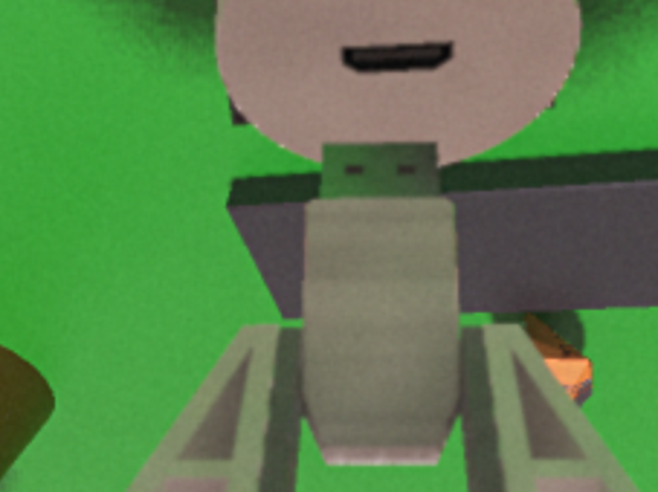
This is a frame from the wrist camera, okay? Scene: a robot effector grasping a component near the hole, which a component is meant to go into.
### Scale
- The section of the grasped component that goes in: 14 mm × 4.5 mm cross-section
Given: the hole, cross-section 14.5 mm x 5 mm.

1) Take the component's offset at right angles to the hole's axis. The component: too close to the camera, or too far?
Too far
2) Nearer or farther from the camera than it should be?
farther
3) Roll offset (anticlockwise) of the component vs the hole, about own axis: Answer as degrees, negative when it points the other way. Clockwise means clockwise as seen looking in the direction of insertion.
-0.3
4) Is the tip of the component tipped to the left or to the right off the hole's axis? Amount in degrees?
right, 4.0°
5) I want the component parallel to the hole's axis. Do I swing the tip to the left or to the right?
left
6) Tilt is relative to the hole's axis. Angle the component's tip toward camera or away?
away
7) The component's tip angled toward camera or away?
toward
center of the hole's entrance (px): (397, 58)
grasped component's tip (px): (380, 151)
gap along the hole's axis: 14.8 mm
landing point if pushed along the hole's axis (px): (372, 67)
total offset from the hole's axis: 3.5 mm
